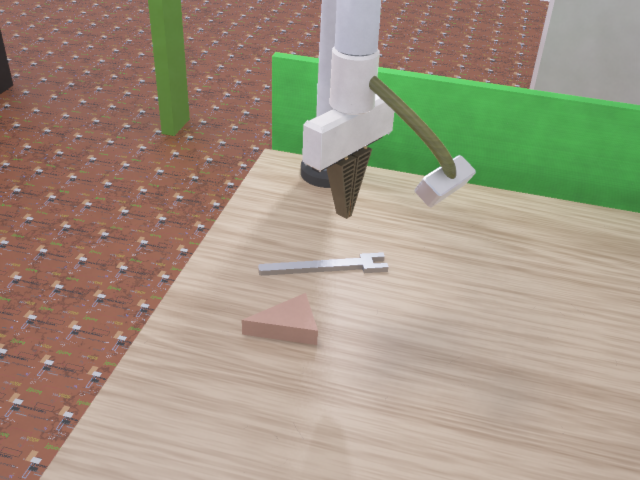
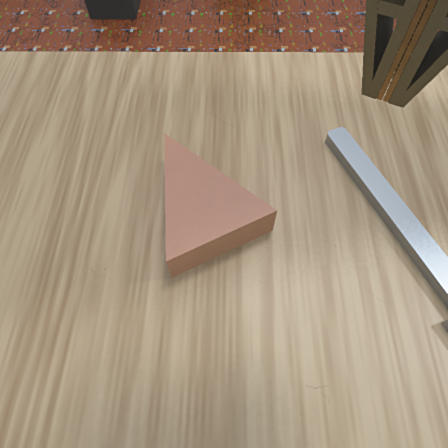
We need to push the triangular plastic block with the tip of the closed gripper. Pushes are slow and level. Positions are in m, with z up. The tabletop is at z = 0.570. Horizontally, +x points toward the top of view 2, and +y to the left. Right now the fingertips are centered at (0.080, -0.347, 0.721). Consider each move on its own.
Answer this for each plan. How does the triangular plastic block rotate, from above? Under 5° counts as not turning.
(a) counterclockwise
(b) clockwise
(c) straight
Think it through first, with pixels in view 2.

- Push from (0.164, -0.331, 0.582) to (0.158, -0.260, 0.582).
Center of mass: (202, 207)
Path: (260, 167) to (157, 175)
Looking along the push, its line passes 0.029 m right of the center of mass.
Pushing on the right turns it counterclockwise.
Answer: a

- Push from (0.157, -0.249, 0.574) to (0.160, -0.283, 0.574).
Center of mass: (202, 207)
Path: (142, 184) to (191, 180)
Looking along the push, its line passes 0.029 m left of the center of mass.
Pushing on the left turns it clockwise.
Answer: b

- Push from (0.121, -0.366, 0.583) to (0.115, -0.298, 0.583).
Center of mass: (202, 207)
Path: (319, 221) to (212, 230)
Looking along the push, its line passes 0.017 m left of the center of mass.
Pushing on the left turns it clockwise.
Answer: b

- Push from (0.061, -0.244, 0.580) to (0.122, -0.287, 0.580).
Center of mass: (202, 207)
Path: (112, 319) to (194, 222)
Looking along the push, its line passes 0.001 m right of the center of mass.
The fingertip meets that side 50° from head-on, so it slides along it, and the force ends up right of the center of mass.
That turns it counterclockwise.
Answer: a

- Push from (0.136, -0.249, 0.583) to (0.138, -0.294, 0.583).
Center of mass: (202, 207)
Path: (136, 201) to (205, 199)
Looking along the push, its line passes 0.006 m left of the center of mass.
Pushing on the left turns it clockwise.
Answer: b

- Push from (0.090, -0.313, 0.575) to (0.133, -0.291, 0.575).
Center of mass: (202, 207)
Path: (236, 272) to (202, 212)
The line of the push goes through the center of mass.
That leaves almost no lever to turn it.
Answer: c
